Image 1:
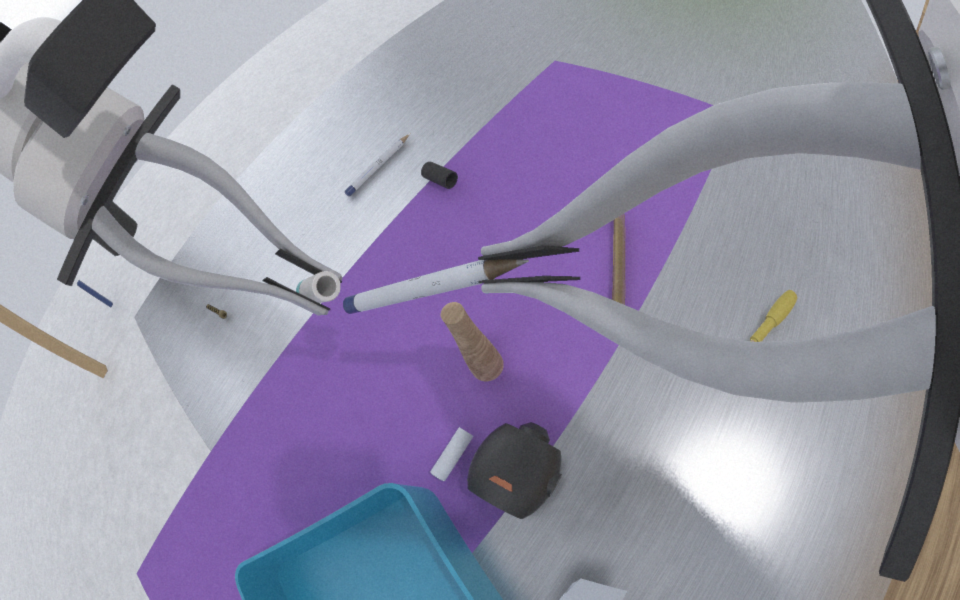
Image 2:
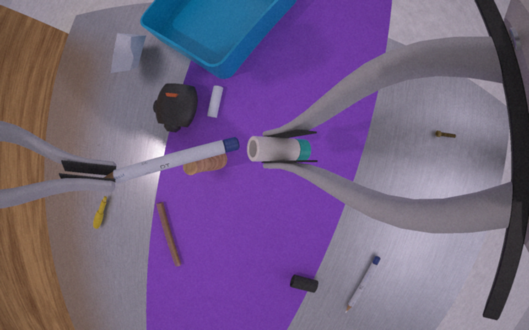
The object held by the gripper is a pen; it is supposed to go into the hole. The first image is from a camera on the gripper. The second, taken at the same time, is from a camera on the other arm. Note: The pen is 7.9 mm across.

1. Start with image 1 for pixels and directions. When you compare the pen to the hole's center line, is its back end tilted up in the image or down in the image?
up

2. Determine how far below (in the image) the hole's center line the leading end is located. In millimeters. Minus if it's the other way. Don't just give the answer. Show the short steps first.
Leading end at (348, 305), hole at (326, 286)
Gap along the axis ≈ 2.9 mm
Pushed straight in, it lands at (346, 305)
Its miss has a component of 23.2 px down in the image
Scale that way ≈ 2.23 px/mm
Offset = 23.2 / 2.23 = 10.4 mm
So: 10.4

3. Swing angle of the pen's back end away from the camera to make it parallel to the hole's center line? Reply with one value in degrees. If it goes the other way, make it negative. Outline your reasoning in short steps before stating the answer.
Leading end at (348, 305)
50 mm back along its center line: (432, 284)
If it were straight, that would be at (396, 300)
The difference has a component of 42.0 px away from the camera
At about 2.47 px/mm, that's 42.0 / 2.47 = 17.0 mm
Its back end leans asin(17.0 / 50) = 20° that way, so its leading end points towards the camera
So: -20

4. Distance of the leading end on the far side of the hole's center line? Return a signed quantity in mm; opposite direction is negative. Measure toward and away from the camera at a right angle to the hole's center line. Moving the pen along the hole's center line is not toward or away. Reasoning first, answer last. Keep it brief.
Image 1: leading end at (348, 305), hole at (326, 286)
Image 2: leading end at (238, 142), hole at (252, 148)
Let g be the gap along the axis, d the offset away from image 1's camera, and s the offset downward in image 1
s ≈ 10.4 mm
In image 1 it looks 7.0 mm out along the axis: 0.29 g + 0.95 d - 0.09 s = 7.0
In image 2 it looks 8.3 mm out along the axis: 0.89 g + 0.35 d + 0.3 s = 8.3
Solving: g = 2.9 mm, d = 7.5 mm
So: 7.5

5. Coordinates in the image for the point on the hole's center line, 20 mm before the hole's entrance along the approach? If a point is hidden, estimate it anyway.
(340, 282)

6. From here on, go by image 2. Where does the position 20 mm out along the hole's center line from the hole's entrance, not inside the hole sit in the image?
(216, 148)

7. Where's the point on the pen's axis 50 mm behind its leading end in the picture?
(154, 165)

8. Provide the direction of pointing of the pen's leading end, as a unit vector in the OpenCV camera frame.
[0.93, -0.26, 0.27]

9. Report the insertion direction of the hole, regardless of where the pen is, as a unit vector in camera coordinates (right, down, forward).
[0.86, -0.01, 0.51]

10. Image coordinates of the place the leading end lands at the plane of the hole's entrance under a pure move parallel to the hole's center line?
(242, 143)
